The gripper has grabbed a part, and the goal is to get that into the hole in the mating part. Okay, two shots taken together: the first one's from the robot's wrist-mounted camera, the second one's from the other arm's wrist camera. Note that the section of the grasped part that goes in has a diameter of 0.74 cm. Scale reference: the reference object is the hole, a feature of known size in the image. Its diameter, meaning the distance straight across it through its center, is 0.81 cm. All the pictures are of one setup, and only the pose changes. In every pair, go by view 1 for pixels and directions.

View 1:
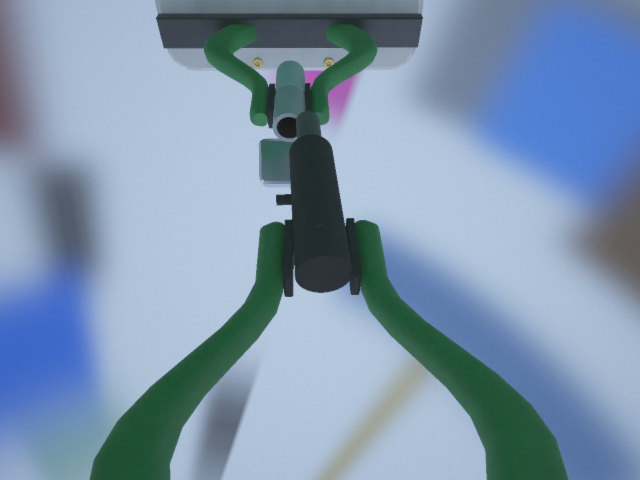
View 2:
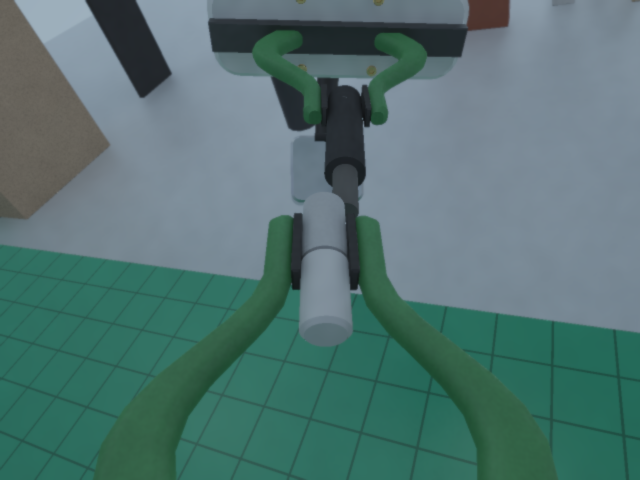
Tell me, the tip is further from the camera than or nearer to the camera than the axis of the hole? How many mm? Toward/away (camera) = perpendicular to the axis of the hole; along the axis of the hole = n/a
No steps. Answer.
4.4 mm nearer

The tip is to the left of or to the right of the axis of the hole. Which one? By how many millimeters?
5.8 mm right

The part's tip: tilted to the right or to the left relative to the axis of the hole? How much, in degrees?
2° left

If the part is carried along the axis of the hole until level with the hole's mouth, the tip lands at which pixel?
(307, 116)

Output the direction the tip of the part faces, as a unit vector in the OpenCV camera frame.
[-0.09, -0.72, 0.69]

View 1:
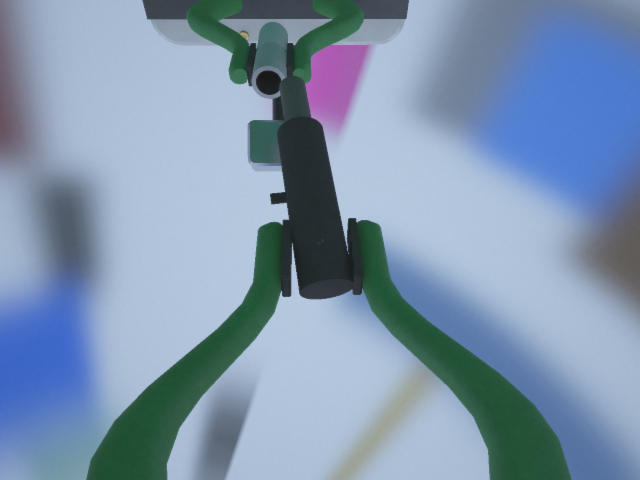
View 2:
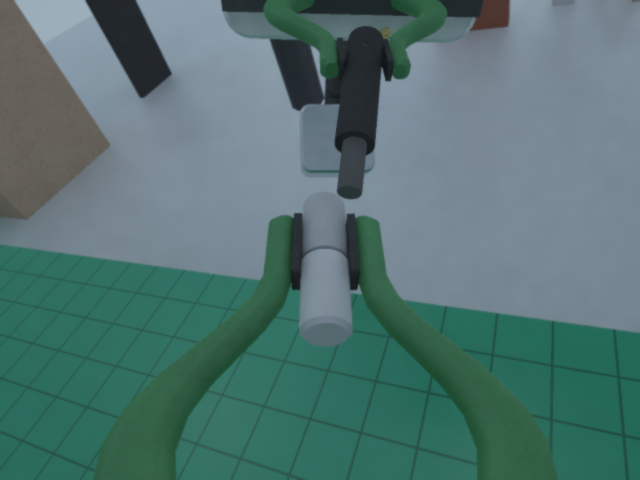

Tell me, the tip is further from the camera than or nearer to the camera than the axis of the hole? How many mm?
6.0 mm nearer

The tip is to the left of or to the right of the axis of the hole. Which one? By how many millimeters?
6.9 mm right

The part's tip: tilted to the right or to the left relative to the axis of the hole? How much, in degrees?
9° left

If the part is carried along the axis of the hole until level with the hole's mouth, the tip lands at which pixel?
(292, 66)

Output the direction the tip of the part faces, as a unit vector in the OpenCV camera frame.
[-0.16, -0.89, 0.43]

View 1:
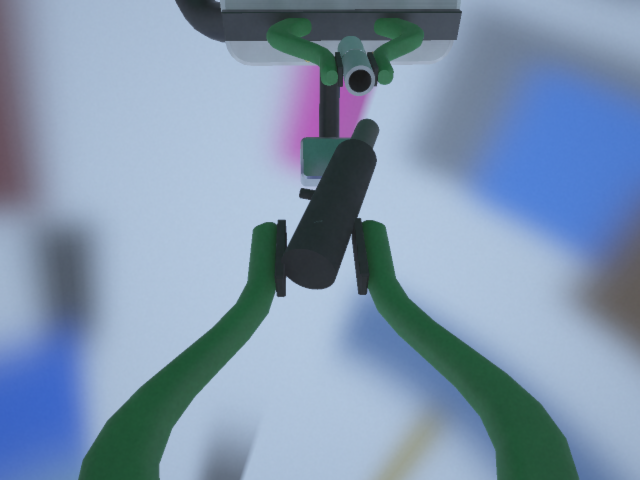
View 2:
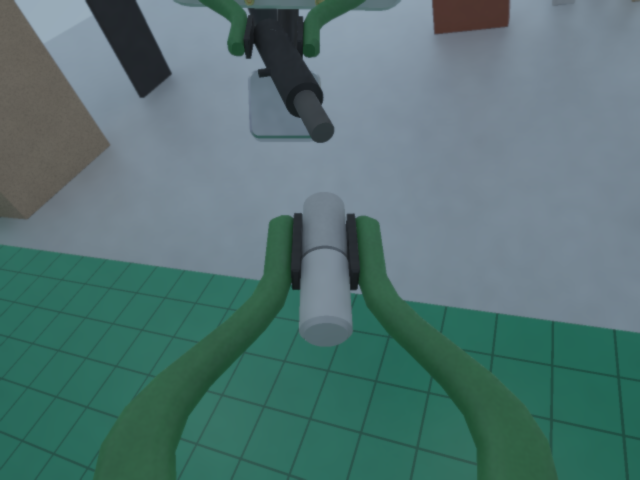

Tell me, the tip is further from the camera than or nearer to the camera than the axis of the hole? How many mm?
5.4 mm further

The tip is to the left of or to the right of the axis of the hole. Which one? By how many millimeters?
1.9 mm left

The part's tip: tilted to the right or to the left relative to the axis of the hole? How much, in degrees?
19° right

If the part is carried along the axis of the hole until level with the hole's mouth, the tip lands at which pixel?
(359, 96)

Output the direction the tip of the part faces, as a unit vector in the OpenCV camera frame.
[0.27, -0.66, 0.70]
